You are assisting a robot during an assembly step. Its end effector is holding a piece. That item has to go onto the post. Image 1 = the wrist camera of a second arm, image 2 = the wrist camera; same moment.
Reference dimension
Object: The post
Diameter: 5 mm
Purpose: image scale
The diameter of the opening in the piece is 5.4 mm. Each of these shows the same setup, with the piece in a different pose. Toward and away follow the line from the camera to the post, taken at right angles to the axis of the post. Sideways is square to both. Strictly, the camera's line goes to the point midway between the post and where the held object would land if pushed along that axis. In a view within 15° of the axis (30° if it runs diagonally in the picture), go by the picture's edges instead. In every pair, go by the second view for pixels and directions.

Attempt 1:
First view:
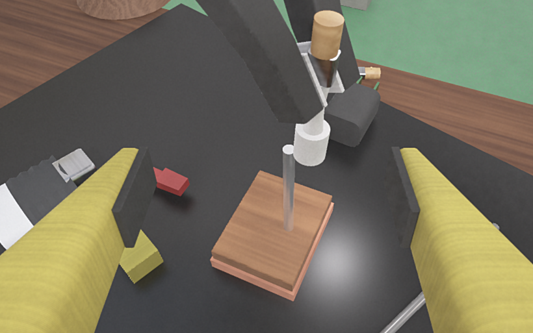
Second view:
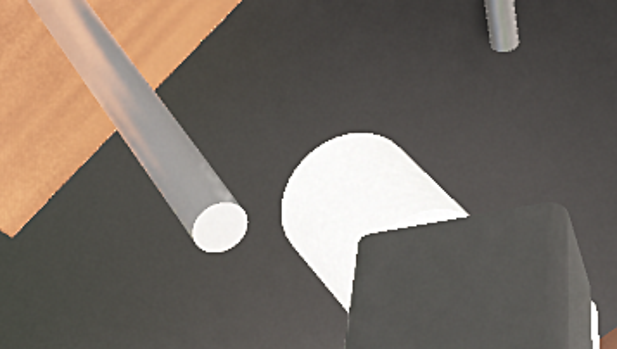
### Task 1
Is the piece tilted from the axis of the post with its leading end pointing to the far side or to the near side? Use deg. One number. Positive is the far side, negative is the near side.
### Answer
4.0
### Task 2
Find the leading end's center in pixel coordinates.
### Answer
[347, 198]
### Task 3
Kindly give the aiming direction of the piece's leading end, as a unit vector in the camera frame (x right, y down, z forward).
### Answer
[-0.50, -0.56, 0.66]

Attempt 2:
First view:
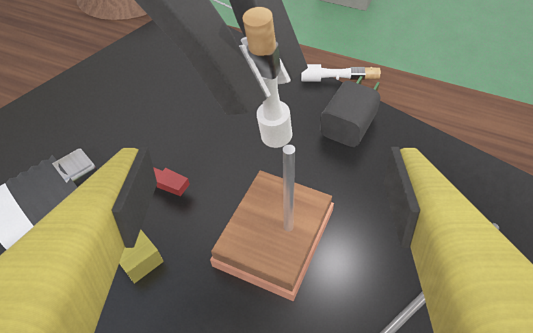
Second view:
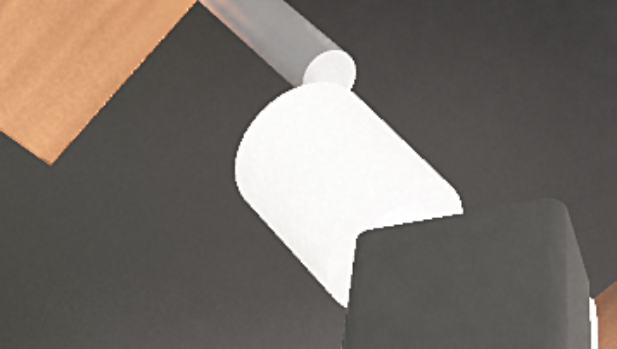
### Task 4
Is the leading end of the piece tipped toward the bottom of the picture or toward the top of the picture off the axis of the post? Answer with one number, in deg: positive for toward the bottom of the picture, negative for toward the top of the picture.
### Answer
-1.9
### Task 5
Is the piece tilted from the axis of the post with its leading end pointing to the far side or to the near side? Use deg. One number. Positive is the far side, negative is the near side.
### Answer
-6.6
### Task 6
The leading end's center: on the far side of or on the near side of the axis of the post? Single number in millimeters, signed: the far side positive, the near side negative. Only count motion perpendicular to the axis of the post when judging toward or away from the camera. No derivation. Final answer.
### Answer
-1.3
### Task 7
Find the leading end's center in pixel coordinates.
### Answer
[300, 147]
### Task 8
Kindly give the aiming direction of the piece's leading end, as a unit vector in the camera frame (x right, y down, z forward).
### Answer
[-0.59, -0.63, 0.50]

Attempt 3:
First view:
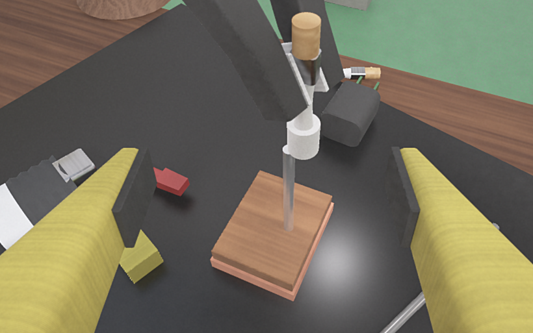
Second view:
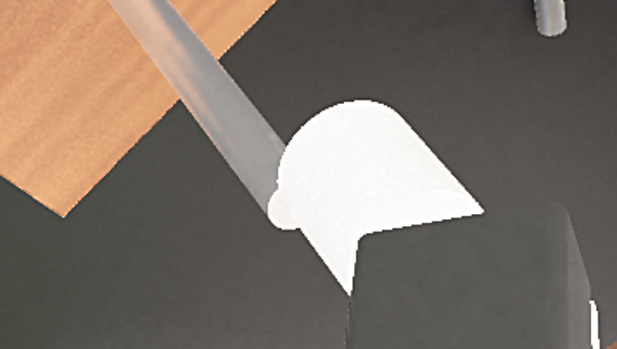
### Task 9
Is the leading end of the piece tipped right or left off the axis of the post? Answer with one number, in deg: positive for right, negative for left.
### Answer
0.7
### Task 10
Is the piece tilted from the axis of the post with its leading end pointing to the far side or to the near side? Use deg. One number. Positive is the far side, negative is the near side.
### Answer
-0.1
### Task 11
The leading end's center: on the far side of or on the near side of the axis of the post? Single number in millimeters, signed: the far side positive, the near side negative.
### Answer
-1.9
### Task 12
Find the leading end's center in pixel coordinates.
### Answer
[345, 165]
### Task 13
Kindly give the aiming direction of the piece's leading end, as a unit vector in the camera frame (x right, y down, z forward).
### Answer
[-0.49, -0.62, 0.61]

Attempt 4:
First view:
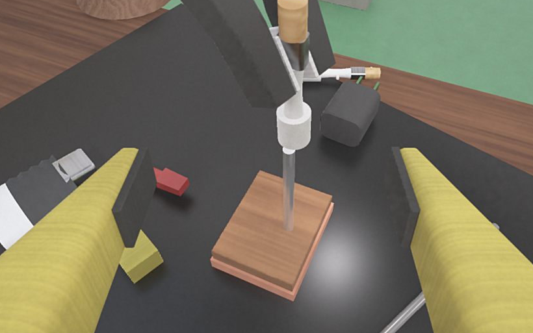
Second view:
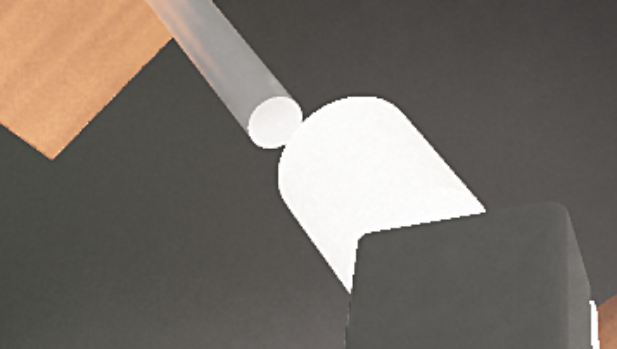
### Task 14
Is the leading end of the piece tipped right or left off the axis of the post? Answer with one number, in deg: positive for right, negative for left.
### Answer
1.0
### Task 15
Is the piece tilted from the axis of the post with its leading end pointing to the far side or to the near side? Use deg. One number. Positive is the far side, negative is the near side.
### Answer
-0.4
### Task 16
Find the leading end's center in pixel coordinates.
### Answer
[345, 160]
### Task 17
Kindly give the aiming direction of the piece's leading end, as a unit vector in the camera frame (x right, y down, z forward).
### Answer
[-0.48, -0.63, 0.60]

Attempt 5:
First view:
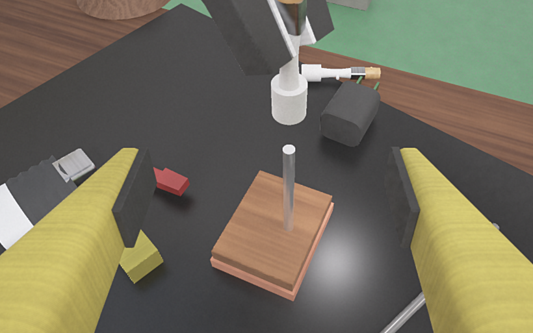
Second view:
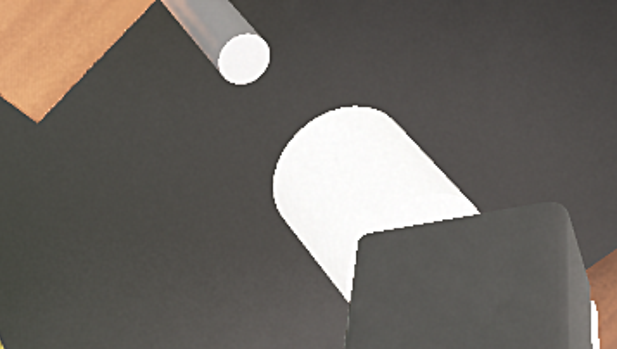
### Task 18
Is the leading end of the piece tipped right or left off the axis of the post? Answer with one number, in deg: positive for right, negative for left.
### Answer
0.0
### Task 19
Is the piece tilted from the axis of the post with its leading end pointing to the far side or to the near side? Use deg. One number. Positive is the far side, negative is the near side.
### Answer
0.0
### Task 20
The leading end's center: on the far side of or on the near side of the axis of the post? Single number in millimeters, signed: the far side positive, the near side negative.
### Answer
0.0
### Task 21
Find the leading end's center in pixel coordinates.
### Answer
[340, 171]
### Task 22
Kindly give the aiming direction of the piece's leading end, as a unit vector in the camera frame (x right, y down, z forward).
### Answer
[-0.50, -0.61, 0.61]
